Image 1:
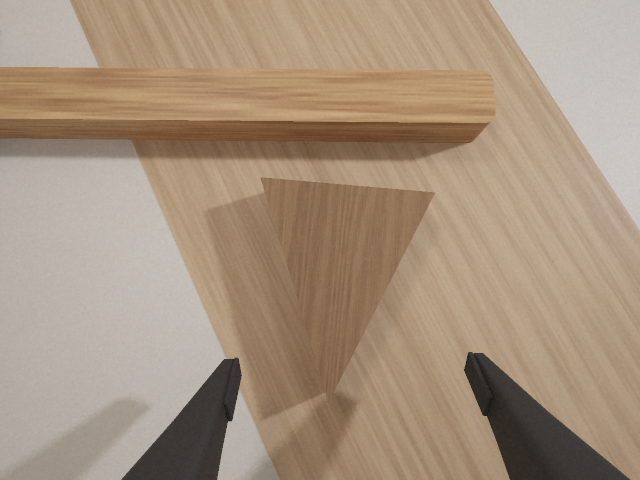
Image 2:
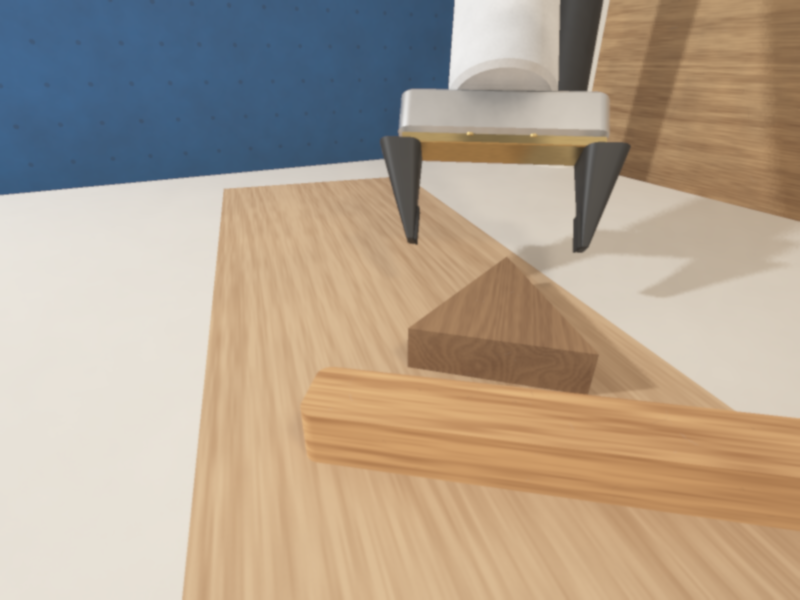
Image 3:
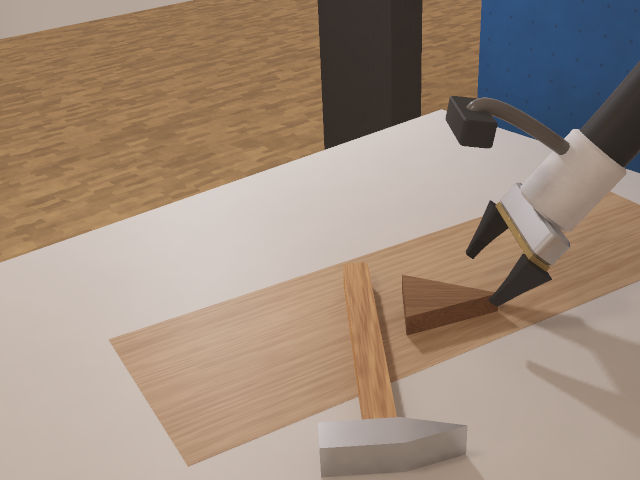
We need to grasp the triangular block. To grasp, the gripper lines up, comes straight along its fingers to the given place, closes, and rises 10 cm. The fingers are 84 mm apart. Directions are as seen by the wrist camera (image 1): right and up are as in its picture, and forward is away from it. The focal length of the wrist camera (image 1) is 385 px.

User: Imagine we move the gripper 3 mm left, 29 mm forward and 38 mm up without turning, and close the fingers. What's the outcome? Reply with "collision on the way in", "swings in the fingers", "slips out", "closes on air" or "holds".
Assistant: holds

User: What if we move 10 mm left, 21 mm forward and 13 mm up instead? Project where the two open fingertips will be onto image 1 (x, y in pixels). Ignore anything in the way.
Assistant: (226, 319) and (423, 314)

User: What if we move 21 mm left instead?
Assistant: (185, 366) and (410, 360)

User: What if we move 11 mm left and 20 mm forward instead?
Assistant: (224, 350) and (421, 345)
